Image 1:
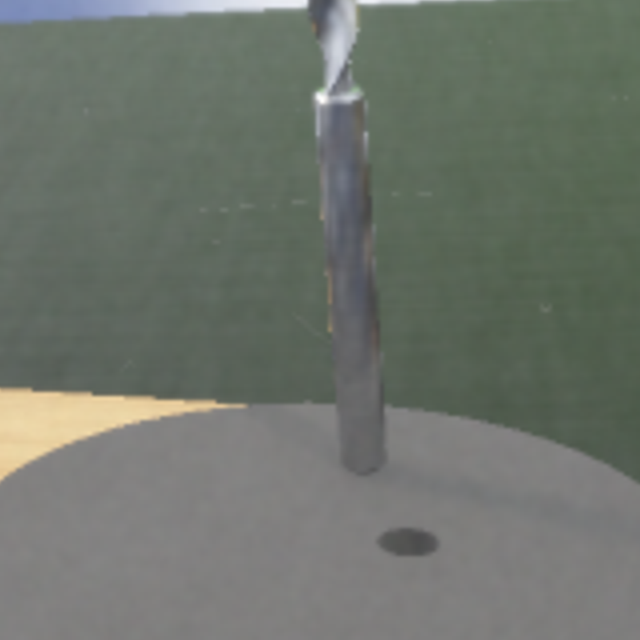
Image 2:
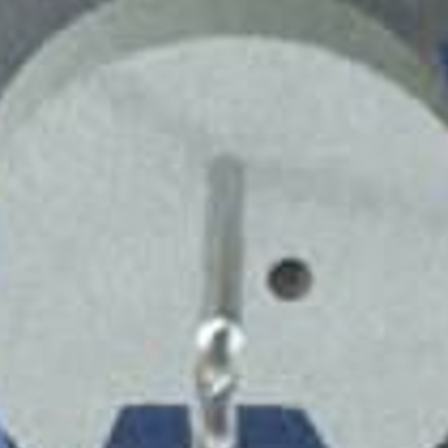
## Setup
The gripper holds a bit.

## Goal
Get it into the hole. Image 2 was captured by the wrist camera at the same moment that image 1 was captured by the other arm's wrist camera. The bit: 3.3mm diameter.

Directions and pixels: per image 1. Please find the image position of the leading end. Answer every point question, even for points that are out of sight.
(364, 464)
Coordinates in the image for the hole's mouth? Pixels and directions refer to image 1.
(408, 542)
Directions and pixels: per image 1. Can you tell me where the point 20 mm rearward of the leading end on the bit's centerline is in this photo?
(346, 198)
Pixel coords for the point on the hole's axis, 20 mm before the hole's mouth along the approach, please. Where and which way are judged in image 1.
(416, 249)
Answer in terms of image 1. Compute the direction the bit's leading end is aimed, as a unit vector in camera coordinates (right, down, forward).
[0.08, 0.94, 0.32]
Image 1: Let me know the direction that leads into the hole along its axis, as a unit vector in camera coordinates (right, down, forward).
[0.00, 0.96, 0.26]
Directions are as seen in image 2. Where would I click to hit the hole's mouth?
(289, 279)
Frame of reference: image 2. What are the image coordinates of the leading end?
(226, 170)
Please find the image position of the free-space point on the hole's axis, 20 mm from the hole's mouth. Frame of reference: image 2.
(307, 389)
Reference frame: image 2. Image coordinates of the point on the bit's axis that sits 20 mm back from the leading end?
(222, 289)
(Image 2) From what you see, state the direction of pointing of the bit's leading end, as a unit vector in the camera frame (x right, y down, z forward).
[0.06, -0.45, 0.89]
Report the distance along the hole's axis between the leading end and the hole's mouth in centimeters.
0.0 cm
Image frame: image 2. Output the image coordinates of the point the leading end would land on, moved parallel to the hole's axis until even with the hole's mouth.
(226, 168)
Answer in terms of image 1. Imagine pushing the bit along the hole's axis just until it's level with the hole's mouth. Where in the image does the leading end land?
(364, 468)
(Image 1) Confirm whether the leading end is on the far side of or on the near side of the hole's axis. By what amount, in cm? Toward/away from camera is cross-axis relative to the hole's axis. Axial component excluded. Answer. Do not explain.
far side, 1.2 cm
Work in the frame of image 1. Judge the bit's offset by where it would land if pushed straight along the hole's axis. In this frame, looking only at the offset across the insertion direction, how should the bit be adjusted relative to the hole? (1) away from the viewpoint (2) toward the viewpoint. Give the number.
2
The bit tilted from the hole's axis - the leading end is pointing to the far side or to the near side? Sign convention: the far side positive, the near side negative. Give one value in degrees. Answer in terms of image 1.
4
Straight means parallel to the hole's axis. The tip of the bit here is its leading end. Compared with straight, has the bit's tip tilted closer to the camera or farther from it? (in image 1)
Farther from the camera.
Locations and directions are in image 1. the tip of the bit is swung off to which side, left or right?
right
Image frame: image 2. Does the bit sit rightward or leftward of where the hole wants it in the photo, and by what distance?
Leftward, 4 mm
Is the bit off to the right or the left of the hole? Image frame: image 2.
It's off to the left.
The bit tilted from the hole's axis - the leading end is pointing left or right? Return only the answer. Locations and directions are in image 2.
right
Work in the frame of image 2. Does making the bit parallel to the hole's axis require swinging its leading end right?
no
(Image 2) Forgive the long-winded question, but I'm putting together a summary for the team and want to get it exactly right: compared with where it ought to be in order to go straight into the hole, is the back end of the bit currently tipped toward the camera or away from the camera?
Away
